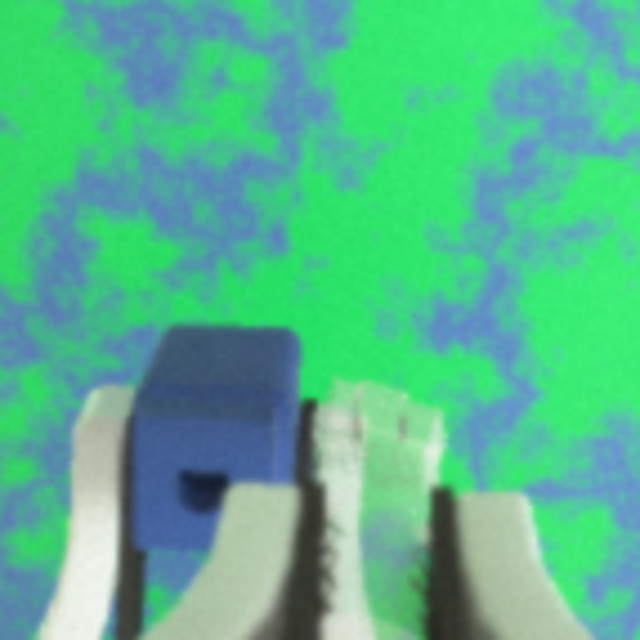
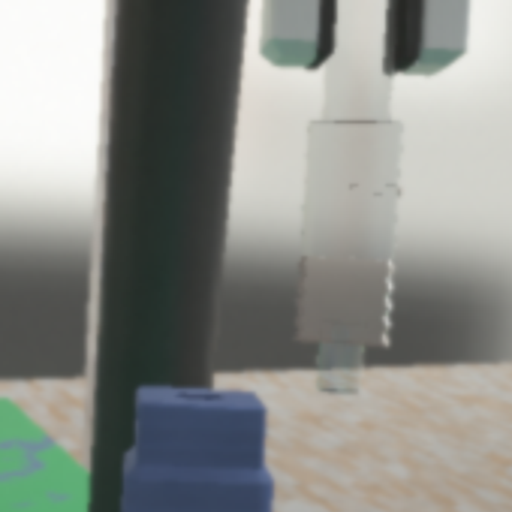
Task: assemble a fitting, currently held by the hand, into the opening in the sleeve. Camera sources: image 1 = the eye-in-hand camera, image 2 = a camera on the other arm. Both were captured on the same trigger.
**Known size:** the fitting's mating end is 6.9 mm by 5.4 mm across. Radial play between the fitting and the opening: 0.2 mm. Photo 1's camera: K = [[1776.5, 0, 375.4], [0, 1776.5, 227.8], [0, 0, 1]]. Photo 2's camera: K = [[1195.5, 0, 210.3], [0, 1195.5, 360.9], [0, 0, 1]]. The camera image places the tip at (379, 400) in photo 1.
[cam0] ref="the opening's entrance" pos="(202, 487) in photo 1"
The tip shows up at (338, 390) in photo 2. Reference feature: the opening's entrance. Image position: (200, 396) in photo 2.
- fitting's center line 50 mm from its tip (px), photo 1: (376, 556)
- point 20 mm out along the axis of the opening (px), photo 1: (184, 548)
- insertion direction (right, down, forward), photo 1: [0.01, -0.21, 0.98]
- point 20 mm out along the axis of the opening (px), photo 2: (207, 255)
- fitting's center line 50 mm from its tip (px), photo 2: (359, 58)
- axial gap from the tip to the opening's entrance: 0 mm
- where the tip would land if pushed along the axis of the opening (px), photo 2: (338, 391)
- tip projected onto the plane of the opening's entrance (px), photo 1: (379, 399)
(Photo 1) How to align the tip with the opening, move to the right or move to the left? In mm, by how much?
left, 20 mm
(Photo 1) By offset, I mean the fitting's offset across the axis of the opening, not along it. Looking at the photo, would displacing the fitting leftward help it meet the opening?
Yes
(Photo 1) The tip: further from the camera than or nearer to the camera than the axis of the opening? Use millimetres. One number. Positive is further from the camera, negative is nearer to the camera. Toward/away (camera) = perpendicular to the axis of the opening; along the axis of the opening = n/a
-15
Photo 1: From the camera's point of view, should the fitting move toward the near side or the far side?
Toward the far side.
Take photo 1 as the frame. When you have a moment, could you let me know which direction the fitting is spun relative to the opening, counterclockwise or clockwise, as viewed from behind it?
Clockwise
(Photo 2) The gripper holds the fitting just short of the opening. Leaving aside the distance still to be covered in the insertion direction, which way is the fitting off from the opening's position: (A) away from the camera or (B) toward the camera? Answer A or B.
A
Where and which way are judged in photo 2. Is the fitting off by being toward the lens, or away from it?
Away from the lens, 15 mm.
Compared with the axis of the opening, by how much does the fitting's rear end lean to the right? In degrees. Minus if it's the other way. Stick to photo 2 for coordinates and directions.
0
